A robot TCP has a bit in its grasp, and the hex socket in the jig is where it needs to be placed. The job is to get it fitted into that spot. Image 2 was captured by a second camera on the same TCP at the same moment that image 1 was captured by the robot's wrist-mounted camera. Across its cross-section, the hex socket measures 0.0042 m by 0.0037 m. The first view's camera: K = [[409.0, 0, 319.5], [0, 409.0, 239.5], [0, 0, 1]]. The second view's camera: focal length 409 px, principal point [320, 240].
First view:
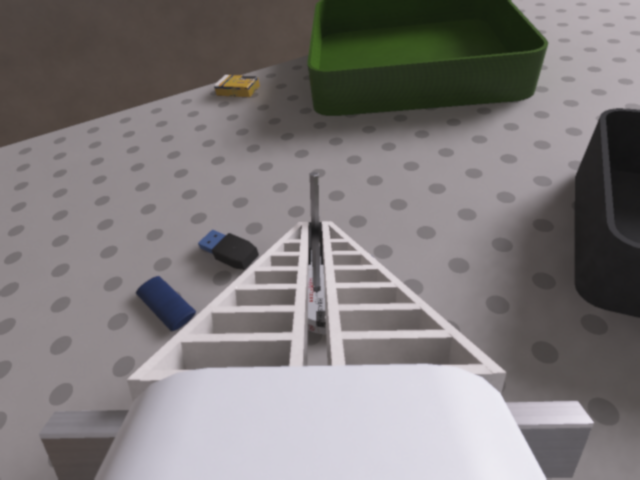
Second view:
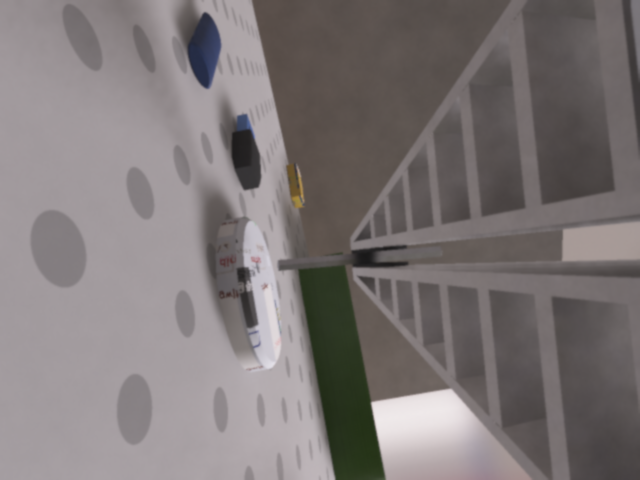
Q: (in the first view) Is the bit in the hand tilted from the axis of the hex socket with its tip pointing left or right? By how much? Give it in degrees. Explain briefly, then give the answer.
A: Tip at [316, 284]
50 mm back along its center line: [314, 182]
If it were straight, that would be at [300, 199]
The difference has a component of 16.9 px right
At about 2.7 px/mm, that's 16.9 / 2.7 = 6.3 mm
Its tail end leans asin(6.3 / 50) = 7° that way, so its tip points left
Answer: 7° left
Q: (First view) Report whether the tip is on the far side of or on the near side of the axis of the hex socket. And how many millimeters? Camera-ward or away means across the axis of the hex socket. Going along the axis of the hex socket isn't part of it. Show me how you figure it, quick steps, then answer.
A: The first view: tip at [316, 284], hex socket at [316, 288]
The second view: tip at [277, 265], hex socket at [257, 266]
Let g be the gap along the axis, d the offset away from the first view's camera, and s the offset to the right in the first view
s ≈ 0.4 mm
In the first view it looks 1.8 mm out along the axis: 0.62 g + 0.79 d = 1.8
In the second view it looks 6.1 mm out along the axis: 0.98 g + 0.21 d + 0.03 s = 6.1
Solving: g = 6.9 mm, d = -3.1 mm
Answer: 3.1 mm to the near side
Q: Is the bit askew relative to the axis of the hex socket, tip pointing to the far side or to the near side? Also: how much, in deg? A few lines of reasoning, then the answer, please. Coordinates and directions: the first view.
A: If it were straight, the bit would be seen about 39° from end-on
It's seen about 50° from end-on
Its tail end leans 50 - 39 = 11° to the far side, so its tip points to the near side
Answer: 11° to the near side
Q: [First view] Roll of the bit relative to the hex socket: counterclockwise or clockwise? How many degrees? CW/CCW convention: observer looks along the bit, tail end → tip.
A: Hard to tell from this view: somewhere between 21° clockwise and 14° counterclockwise. A closer look or another angle would help.
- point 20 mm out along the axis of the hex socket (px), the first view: [311, 260]
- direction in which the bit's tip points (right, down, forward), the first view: [0.01, 0.83, 0.55]
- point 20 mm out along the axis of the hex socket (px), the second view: [319, 255]
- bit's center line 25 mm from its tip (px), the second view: [355, 258]
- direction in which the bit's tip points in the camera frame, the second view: [-0.98, 0.08, -0.16]
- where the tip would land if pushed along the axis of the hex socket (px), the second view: [256, 269]
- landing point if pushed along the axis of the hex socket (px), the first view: [318, 293]
